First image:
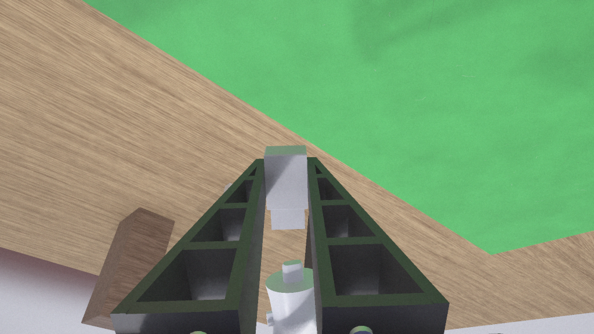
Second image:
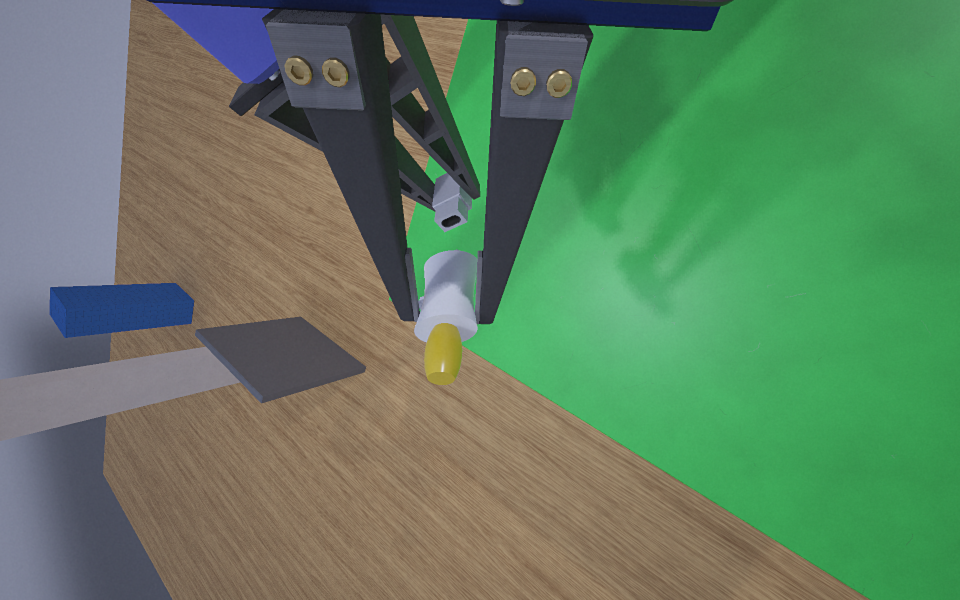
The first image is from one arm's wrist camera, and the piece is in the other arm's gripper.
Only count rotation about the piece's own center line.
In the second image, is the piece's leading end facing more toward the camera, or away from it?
Away

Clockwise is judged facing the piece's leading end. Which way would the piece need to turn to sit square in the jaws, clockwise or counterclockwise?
Counterclockwise
